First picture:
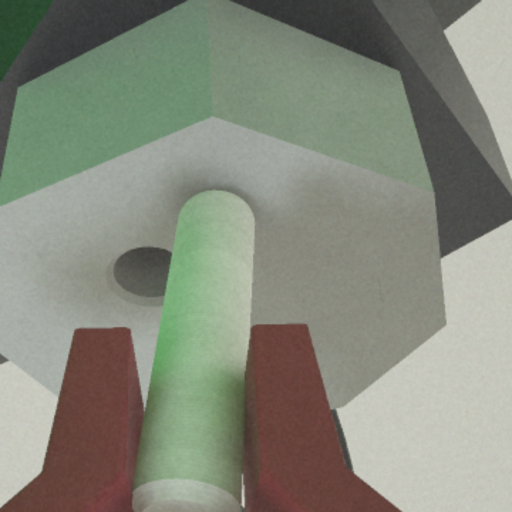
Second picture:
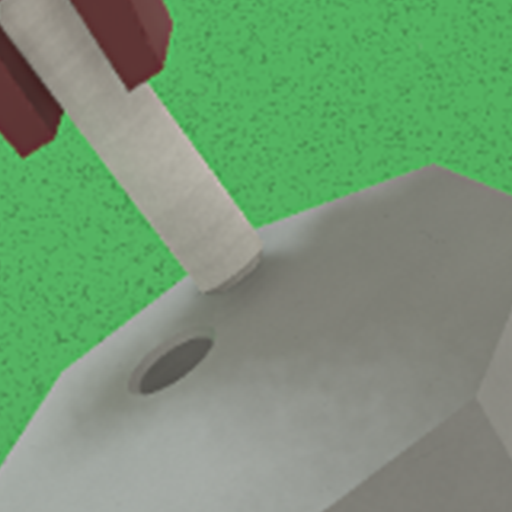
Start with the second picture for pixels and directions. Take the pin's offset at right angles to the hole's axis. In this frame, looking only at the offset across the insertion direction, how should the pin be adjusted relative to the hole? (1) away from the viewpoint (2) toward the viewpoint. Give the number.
2
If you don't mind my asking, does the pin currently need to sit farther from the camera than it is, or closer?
closer
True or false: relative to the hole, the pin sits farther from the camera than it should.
True
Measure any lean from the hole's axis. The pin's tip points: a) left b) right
b
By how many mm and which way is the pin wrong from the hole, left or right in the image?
16.2 mm right
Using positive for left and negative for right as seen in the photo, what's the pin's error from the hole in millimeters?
-16.2 mm
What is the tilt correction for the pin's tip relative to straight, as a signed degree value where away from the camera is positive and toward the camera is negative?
+10°
